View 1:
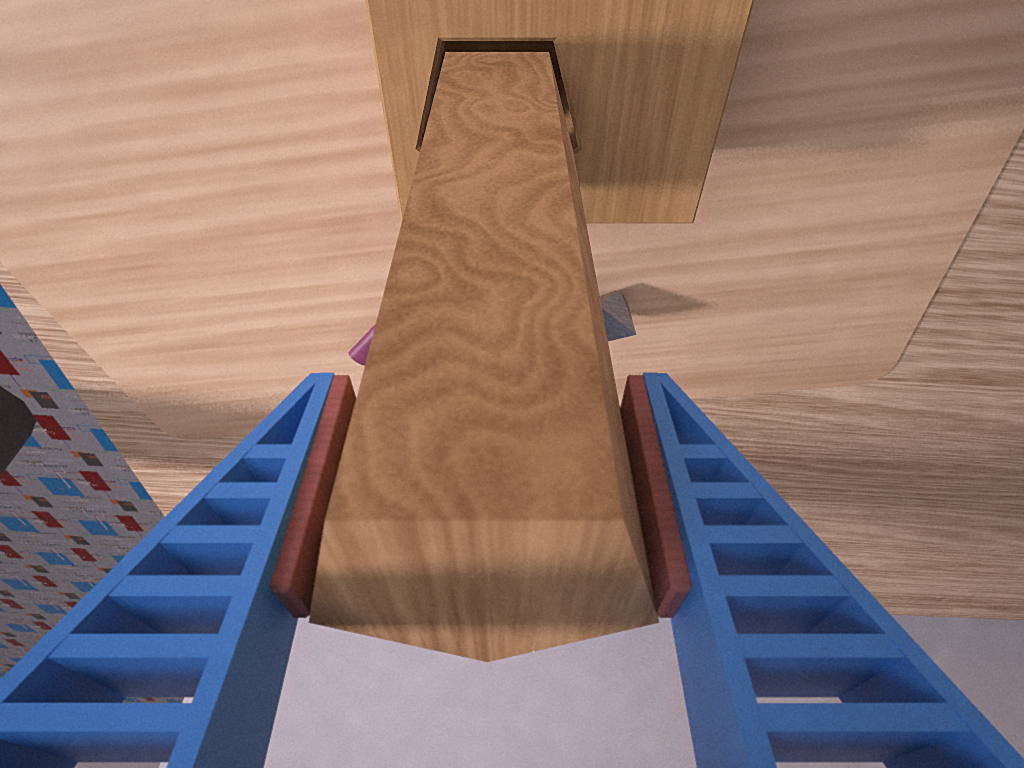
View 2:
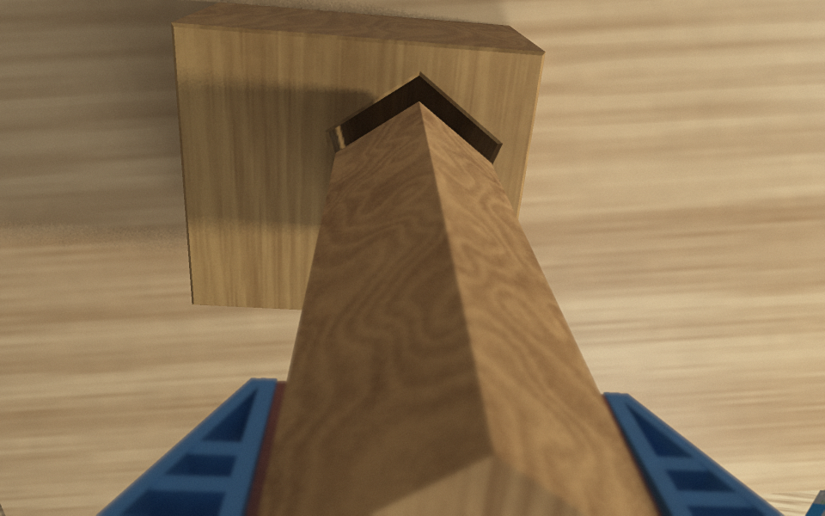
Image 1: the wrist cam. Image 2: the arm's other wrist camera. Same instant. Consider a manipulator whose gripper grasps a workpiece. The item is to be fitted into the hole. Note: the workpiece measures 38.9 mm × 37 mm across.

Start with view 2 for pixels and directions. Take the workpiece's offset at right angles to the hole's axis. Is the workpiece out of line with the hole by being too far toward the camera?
No
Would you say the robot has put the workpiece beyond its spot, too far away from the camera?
Yes
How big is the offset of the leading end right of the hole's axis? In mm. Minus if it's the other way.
-0.4
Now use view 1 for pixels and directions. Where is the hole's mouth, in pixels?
(498, 121)
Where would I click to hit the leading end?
(498, 124)
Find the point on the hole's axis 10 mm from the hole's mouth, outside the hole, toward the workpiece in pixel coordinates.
(498, 137)
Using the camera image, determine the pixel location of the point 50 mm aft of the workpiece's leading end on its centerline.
(494, 231)
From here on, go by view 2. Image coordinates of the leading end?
(412, 182)
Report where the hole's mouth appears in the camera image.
(411, 165)
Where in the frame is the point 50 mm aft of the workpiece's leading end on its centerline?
(422, 273)
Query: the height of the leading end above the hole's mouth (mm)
7.2 mm
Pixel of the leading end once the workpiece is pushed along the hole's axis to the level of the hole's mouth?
(411, 172)
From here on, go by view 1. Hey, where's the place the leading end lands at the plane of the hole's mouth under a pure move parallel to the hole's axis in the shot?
(498, 113)
